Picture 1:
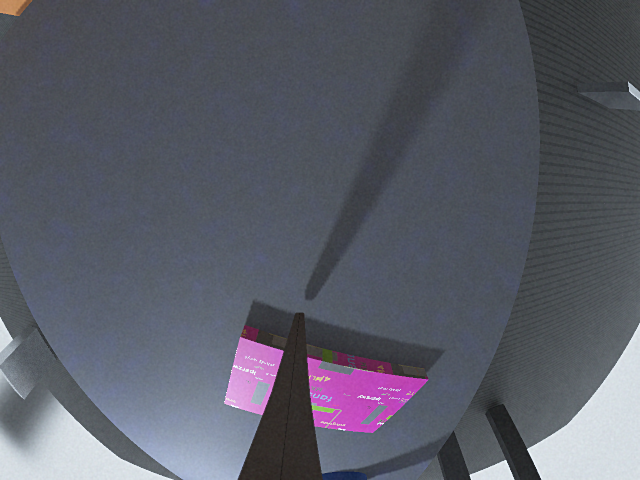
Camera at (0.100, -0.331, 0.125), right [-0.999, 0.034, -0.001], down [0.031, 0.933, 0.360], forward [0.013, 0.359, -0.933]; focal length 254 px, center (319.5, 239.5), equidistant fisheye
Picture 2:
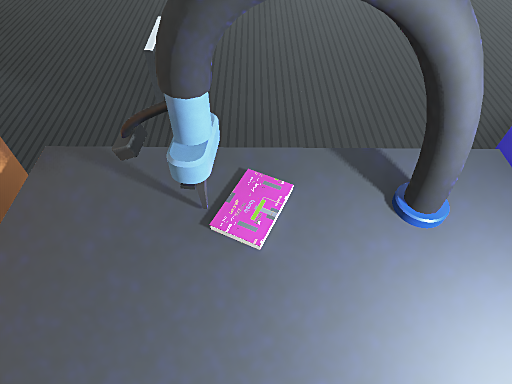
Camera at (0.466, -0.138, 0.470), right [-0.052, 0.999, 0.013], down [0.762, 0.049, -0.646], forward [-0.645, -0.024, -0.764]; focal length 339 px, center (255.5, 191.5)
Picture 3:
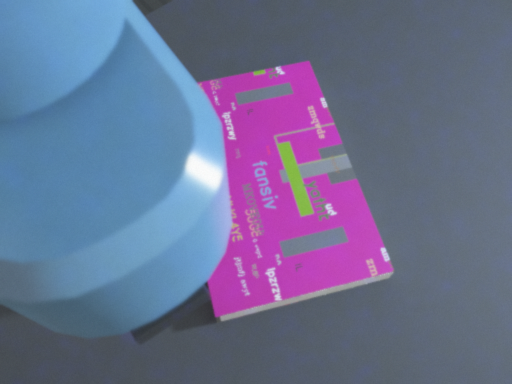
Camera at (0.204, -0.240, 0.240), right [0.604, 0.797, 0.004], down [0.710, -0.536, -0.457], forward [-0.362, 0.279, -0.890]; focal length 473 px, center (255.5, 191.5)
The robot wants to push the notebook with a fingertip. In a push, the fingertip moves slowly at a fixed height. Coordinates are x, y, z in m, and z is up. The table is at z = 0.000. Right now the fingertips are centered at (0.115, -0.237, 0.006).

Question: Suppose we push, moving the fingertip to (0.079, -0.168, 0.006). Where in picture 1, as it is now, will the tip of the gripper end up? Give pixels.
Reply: (355, 383)

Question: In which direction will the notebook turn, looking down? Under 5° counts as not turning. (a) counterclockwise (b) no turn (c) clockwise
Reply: c

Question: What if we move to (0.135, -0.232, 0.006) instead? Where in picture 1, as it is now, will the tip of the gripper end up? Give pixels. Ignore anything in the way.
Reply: (268, 322)

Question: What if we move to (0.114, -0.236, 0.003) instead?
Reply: (302, 314)
